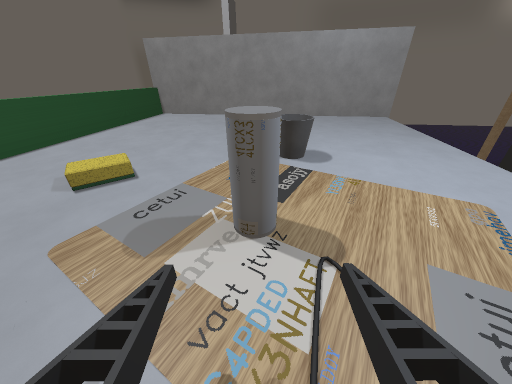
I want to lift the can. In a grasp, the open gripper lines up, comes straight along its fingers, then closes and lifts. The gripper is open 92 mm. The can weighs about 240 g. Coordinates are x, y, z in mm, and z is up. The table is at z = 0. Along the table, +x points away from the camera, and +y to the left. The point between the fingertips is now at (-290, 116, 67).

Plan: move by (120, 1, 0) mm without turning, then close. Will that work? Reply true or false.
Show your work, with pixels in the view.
Open fingertips: (212, 177) and (299, 176)
Their height above the table: 67 mm
Way in: clear.
The fingers overlap it by 20 mm from their tips.
Width at the pads: 50 mm
Once gripped, the pads press on it about 15° from head-on.
Weight: about 240 g
Center of mass: (254, 175)
The pads can hold that.
Answer: true

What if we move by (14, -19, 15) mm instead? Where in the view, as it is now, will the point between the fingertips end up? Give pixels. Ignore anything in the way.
(291, 231)

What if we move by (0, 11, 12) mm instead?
(237, 255)

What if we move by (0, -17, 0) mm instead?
(289, 270)

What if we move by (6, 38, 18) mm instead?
(187, 238)

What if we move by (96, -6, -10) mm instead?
(263, 196)

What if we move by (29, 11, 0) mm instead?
(241, 235)

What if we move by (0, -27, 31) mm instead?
(314, 225)

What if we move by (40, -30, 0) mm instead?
(299, 224)
